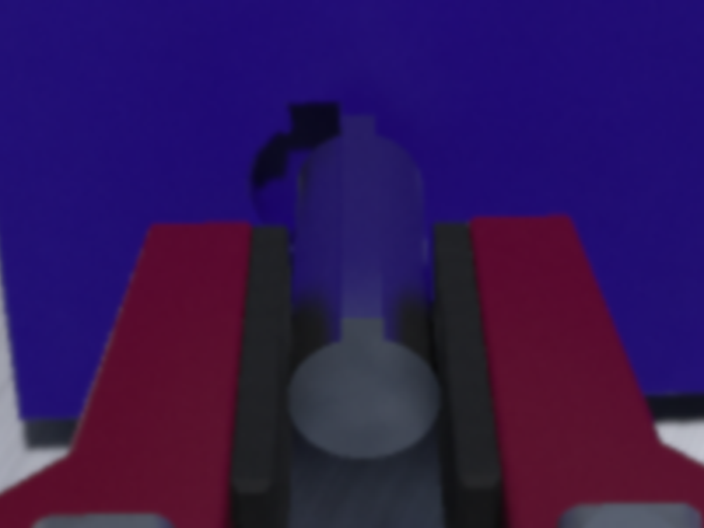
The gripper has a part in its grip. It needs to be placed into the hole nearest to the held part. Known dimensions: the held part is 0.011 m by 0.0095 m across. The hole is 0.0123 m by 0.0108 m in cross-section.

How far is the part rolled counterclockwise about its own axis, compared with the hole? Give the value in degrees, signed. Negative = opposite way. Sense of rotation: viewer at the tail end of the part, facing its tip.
-1
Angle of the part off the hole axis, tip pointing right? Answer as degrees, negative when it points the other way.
0
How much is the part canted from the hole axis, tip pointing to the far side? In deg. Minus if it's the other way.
-9
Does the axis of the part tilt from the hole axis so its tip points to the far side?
No
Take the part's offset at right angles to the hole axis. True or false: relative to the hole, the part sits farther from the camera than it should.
False
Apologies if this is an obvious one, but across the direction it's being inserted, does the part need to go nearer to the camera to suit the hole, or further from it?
further
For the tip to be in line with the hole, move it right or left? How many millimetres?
3.2 mm left
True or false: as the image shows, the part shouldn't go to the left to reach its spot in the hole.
False
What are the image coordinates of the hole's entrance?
x=318, y=189
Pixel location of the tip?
x=359, y=187
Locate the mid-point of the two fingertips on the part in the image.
x=361, y=301
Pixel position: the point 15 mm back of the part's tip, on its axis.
x=361, y=303
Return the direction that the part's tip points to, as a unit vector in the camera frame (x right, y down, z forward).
[-0.01, -0.48, 0.88]
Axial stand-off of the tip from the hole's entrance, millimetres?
2.9 mm
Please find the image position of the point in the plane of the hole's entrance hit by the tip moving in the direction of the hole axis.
x=359, y=173
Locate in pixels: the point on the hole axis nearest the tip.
x=317, y=203
